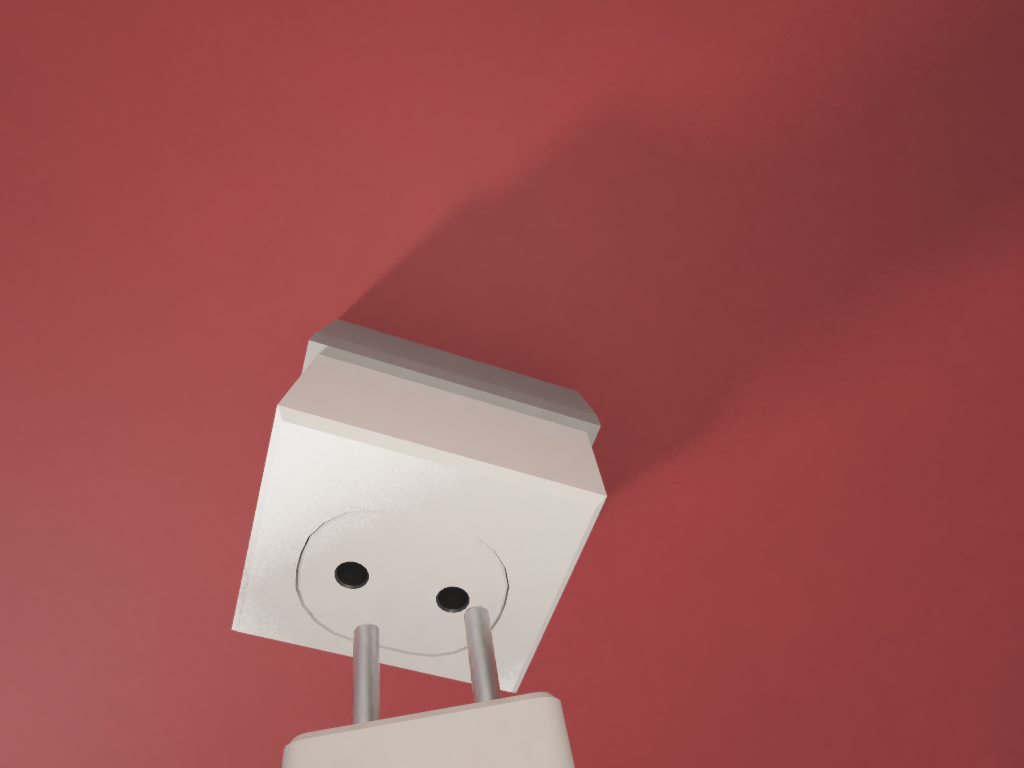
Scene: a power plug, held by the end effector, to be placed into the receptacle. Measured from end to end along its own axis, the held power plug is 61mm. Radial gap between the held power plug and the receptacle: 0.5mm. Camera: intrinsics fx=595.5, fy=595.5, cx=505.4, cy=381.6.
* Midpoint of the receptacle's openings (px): (402, 587)
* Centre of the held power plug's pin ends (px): (421, 619)
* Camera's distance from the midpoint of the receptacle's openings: 11.7 cm
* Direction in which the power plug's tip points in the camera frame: [-0.16, -0.67, 0.73]
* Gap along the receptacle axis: 0.6 cm
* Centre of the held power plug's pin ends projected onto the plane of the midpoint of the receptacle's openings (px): (425, 593)
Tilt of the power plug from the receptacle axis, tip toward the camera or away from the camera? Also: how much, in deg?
18° toward
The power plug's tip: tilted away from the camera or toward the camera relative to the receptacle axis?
Toward
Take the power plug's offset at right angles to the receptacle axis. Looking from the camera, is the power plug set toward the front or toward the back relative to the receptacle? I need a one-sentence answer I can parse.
It is set toward the back.
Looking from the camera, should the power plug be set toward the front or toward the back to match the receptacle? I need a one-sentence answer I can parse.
It should be set toward the front.
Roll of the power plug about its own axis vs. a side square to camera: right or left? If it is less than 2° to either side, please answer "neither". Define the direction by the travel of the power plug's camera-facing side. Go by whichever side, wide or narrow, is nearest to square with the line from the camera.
Left
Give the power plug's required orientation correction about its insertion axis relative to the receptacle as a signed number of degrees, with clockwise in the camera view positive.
21°
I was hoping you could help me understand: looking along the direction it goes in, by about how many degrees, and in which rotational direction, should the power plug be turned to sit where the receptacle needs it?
21° clockwise
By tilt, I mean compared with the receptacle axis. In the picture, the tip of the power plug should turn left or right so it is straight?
right
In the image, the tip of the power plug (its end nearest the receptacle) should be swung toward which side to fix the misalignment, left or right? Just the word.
right
